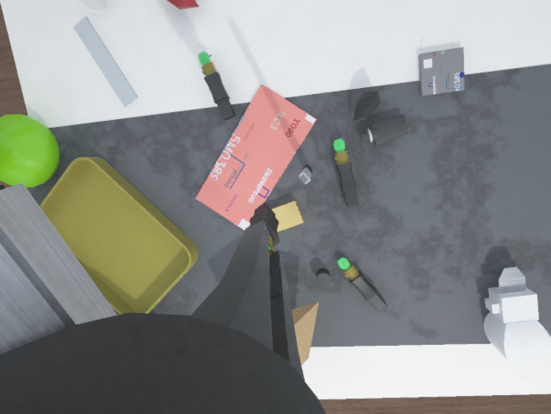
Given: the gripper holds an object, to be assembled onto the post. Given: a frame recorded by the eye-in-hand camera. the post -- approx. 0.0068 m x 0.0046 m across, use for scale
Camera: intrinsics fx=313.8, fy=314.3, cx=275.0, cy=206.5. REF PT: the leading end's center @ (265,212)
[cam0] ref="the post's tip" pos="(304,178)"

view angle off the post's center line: 5 degrees
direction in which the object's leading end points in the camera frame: [0.00, -0.32, 0.95]
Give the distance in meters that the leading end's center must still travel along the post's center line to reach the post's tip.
Hard to tell from nearly end-on: about 0.000 to 0.013 m. A side view would settle it.
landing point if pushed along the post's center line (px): (265,211)
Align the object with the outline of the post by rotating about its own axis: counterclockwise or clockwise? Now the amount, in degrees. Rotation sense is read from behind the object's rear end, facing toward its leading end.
counterclockwise, 2 degrees
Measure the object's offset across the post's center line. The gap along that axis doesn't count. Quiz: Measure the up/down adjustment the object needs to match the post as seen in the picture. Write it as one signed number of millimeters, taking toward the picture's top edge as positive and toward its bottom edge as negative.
+22 mm
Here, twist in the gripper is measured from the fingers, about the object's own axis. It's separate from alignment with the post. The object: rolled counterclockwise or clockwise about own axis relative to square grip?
counterclockwise
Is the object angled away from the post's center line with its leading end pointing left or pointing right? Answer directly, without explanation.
left
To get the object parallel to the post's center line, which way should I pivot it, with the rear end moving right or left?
left
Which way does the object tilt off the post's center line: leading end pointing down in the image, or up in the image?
up
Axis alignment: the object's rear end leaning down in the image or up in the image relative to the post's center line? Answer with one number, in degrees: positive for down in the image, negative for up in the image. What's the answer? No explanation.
9
